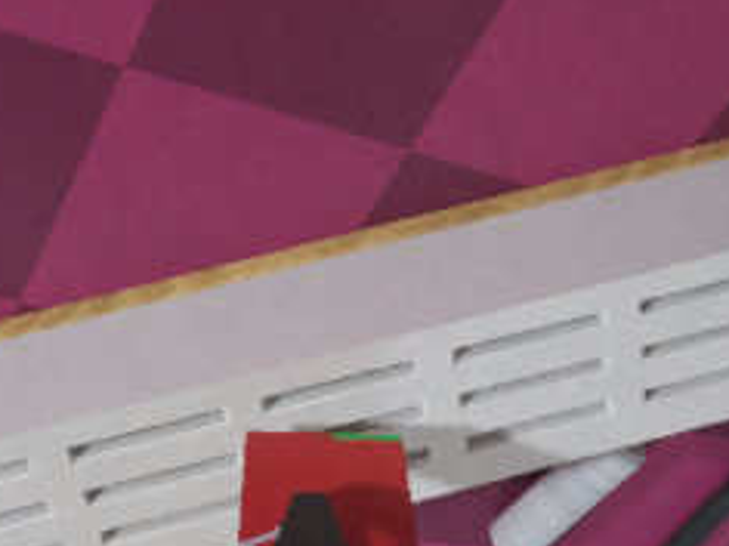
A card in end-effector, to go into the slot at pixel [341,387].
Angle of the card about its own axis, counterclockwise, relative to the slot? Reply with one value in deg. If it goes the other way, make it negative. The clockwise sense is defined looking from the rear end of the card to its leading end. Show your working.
Across its leading end, its midline runs from [245, 435] to [401, 440]
Matched to the slot, that would run from [247, 451] to [400, 424]
So it's rolled about 14° clockwise
Answer: -14

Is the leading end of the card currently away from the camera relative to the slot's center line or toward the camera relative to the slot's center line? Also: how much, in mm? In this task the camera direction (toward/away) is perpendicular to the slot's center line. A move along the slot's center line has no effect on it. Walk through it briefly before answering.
Leading end at [323, 438], slot at [341, 387]
Gap along the axis ≈ 8.2 mm
Pushed straight in, it lands at [314, 405]
Its miss has a component of 9.1 px away from the camera
Scale that way ≈ 4.89 px/mm
Offset = 9.1 / 4.89 = 1.9 mm
Answer: away, 1.9 mm

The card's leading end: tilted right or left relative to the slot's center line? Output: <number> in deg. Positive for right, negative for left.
7

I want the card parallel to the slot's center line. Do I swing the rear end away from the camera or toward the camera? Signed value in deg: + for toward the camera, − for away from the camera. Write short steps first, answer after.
Leading end at [323, 438]
10 mm back along its center line: [325, 474]
If it were straight, that would be at [336, 481]
The difference has a component of 8.7 px toward the camera
At about 5.05 px/mm, that's 8.7 / 5.05 = 1.7 mm
Its rear end leans asin(1.7 / 10) = 10° that way, so its leading end points away from the camera
Answer: -10

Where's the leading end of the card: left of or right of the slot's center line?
left

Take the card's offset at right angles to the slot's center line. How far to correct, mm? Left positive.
-5.0 mm

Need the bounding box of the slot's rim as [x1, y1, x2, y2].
[265, 362, 417, 412]

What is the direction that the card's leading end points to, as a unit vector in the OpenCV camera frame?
[-0.02, -0.42, 0.91]

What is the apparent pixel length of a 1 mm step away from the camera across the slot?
4.9

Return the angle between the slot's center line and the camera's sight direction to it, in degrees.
39 degrees
